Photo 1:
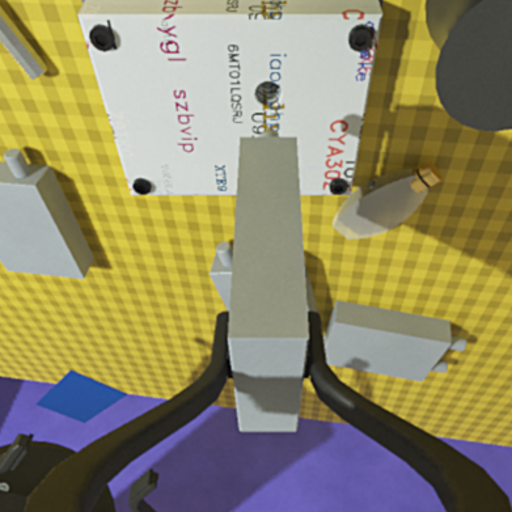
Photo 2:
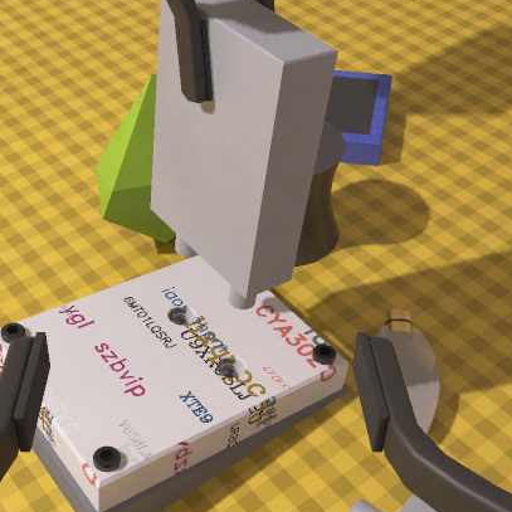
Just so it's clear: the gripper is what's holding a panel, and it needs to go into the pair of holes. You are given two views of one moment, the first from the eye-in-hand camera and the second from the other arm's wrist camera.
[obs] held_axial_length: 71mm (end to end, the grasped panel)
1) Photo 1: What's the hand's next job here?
It's lined up and straight, so push it straight in.
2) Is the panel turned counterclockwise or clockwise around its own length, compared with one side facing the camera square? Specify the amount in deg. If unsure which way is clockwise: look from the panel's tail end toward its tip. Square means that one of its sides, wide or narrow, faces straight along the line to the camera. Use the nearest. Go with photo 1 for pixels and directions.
0°
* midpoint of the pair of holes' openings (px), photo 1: [268, 130]
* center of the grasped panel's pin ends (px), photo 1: [268, 177]
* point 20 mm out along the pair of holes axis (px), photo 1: [268, 168]
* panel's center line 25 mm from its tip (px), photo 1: [268, 237]
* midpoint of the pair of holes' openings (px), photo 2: [206, 340]
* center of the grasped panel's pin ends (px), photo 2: [213, 275]
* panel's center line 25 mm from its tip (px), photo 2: [223, 198]
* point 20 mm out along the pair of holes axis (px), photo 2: [212, 288]
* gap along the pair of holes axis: 24 mm
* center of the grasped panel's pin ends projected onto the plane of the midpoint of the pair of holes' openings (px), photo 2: [206, 340]
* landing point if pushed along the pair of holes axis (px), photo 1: [268, 130]
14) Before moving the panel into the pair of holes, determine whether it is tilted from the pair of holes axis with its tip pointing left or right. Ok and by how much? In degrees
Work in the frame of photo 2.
0°
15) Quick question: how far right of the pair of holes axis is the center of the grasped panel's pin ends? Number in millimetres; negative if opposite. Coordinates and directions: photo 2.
0
